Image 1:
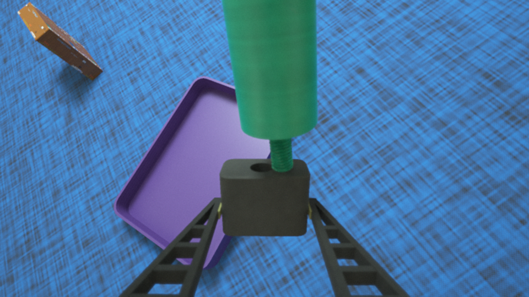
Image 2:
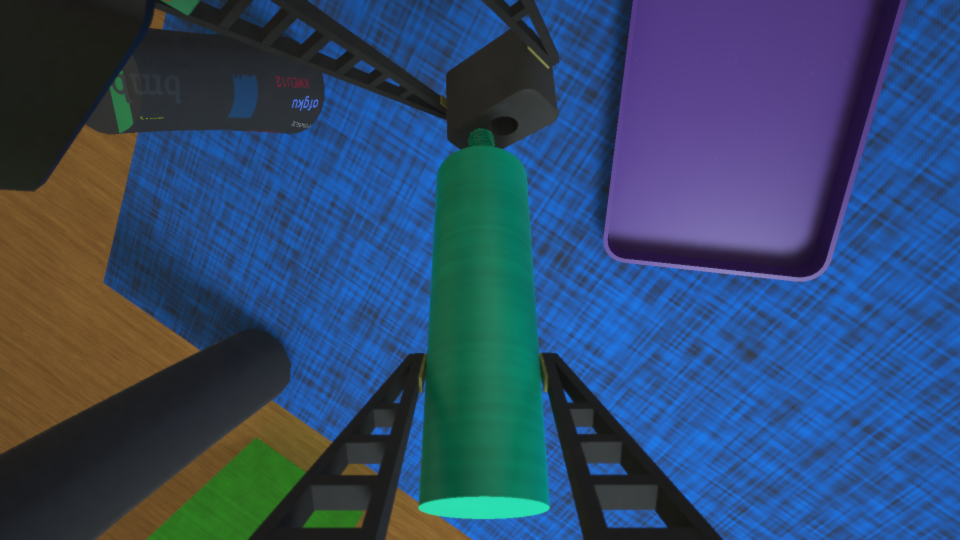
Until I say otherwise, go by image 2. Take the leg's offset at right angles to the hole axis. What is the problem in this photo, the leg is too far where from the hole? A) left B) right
A
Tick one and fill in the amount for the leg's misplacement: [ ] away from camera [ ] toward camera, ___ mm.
Away from camera, 4.6 mm
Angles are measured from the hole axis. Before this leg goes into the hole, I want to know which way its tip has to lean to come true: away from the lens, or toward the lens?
Toward the lens
